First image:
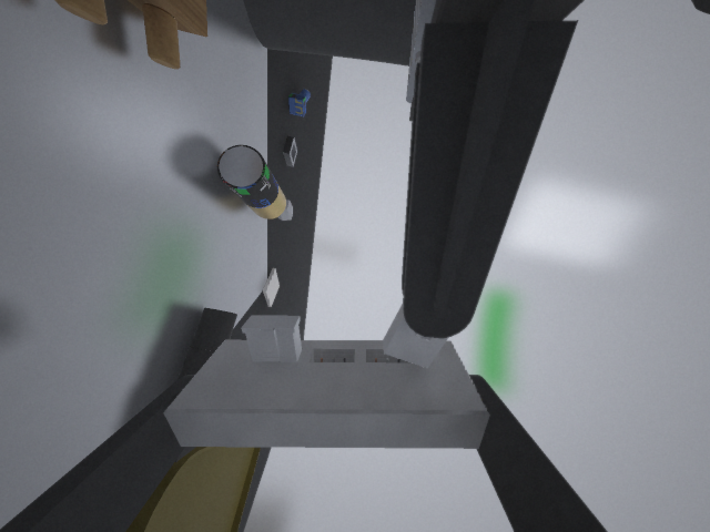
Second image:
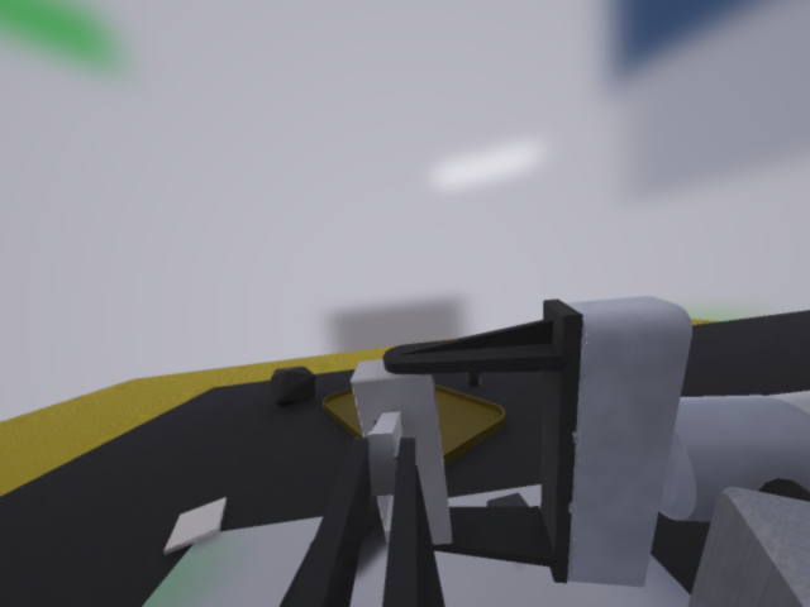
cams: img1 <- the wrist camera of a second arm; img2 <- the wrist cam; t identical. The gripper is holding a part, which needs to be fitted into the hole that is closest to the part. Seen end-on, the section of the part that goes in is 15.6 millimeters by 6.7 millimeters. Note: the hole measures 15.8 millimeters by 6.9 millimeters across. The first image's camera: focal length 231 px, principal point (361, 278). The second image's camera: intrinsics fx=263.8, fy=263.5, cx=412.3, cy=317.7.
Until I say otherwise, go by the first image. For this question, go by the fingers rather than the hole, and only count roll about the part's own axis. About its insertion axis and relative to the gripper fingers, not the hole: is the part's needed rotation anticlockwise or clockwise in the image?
clockwise

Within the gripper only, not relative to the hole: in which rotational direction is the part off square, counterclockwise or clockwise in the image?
Counterclockwise

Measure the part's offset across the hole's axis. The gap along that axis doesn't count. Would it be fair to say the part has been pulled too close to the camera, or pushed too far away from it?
pulled

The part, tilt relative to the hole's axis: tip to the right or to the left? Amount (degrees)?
Left, 21.1°

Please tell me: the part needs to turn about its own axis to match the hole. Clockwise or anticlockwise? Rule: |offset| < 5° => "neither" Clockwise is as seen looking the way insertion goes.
neither
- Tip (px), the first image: (404, 354)
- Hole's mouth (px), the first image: (387, 355)
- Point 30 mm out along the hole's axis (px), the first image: (392, 280)
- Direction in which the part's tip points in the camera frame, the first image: [-0.36, 0.85, 0.38]
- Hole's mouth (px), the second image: (385, 436)
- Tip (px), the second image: (393, 433)
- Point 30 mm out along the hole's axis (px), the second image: (373, 511)
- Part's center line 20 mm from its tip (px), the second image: (384, 457)
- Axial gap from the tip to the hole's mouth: 4.5 mm
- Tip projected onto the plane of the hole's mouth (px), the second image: (394, 425)
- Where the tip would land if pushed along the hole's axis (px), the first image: (403, 364)
